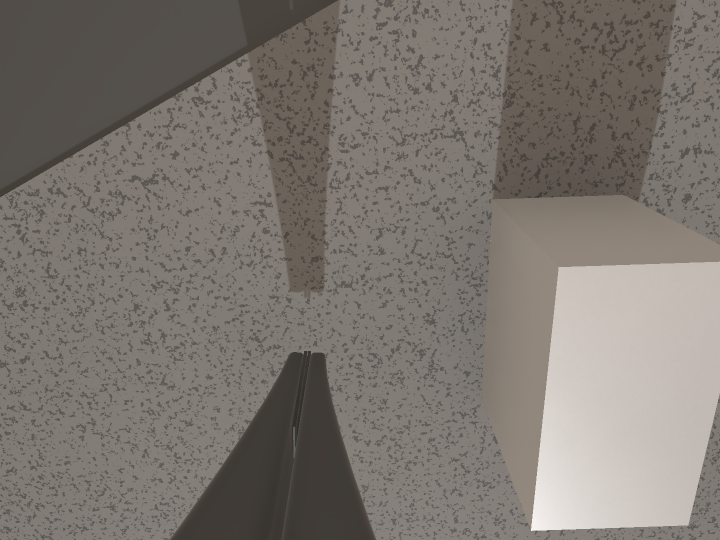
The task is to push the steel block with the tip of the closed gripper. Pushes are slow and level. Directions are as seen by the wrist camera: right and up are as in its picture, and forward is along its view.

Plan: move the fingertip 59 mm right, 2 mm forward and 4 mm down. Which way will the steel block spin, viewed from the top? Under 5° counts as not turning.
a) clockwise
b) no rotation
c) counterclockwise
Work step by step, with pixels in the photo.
The push goes from [307, 381] to [537, 394].
In the photo, it goes mostly right.
The center of mass is at [581, 347]. Projected to the push's height, it's at [568, 330].
The push's line passes below the center of mass.
Pushing right, below the center of mass, turns it counterclockwise.
Answer: c
